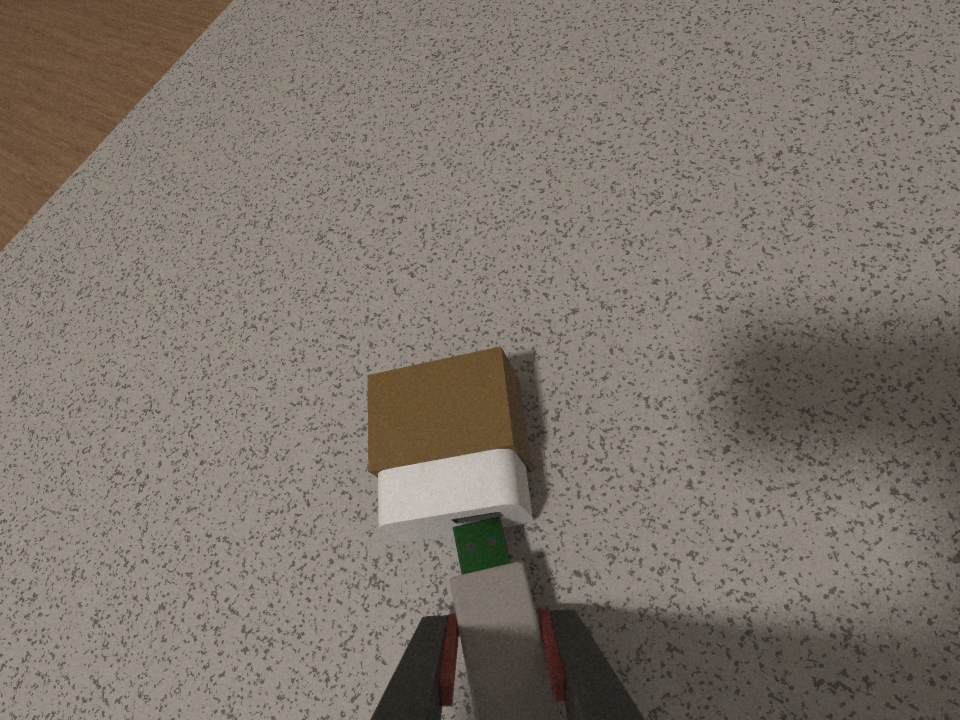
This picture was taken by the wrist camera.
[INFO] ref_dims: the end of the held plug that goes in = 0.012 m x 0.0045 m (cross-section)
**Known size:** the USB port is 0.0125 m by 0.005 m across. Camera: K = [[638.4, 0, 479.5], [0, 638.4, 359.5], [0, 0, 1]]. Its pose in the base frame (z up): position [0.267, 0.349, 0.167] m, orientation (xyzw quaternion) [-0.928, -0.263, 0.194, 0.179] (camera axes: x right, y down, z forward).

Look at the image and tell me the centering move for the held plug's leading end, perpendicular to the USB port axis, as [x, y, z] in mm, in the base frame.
[0.7, 0.6, 2.2]

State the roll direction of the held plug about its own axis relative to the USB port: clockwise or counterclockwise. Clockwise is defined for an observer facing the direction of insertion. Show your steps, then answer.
Across its tip, its midline runs from [452, 529] to [500, 518]
Matched to the USB port, that would run from [454, 530] to [499, 517]
So it's rolled about 14° clockwise
Answer: Clockwise

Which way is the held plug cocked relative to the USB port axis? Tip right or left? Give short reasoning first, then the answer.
Tip at [476, 523]
30 mm back along its center line: [504, 652]
If it were straight, that would be at [488, 656]
The difference has a component of 15.9 px right
At about 4.42 px/mm, that's 15.9 / 4.42 = 3.6 mm
Its tail end leans asin(3.6 / 30) = 7° that way, so its tip points left
Answer: Left

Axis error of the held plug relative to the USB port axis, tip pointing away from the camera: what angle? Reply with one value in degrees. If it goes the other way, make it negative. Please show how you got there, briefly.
If it were straight, the held plug would be seen about 76° from end-on
It's seen about 74° from end-on
Its tail end leans 76 - 74 = 2° closer to the camera, so its tip points farther from the camera
Answer: 2

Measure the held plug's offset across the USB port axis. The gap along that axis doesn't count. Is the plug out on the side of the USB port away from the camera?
Yes

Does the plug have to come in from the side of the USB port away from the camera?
Yes

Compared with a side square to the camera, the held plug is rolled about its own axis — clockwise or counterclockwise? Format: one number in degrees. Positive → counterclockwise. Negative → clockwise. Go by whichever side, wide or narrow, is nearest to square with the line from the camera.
-1

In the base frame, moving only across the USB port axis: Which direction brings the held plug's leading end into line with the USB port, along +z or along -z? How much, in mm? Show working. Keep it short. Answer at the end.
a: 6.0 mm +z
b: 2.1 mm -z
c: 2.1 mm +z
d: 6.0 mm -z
Move right ≈ 0.4 mm, along [0.73, 0.63, -0.25]
Move farther from the camera ≈ -2.3 mm, along [-0.19, -0.16, -0.97]
z: 0.4 × -0.25 + -2.3 × -0.97 = 2.1 mm
Answer: c

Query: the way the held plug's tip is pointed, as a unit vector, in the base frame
[-0.74, 0.67, 0.00]
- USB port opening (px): [477, 517]
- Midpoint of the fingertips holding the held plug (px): [499, 620]
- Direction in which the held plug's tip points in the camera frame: [-0.21, -0.84, 0.49]
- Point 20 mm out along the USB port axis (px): [485, 603]

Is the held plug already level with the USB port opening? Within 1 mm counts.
Yes
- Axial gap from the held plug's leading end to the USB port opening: 0.9 mm
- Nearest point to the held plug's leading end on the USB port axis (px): [477, 521]
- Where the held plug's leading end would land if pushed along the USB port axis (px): [476, 520]
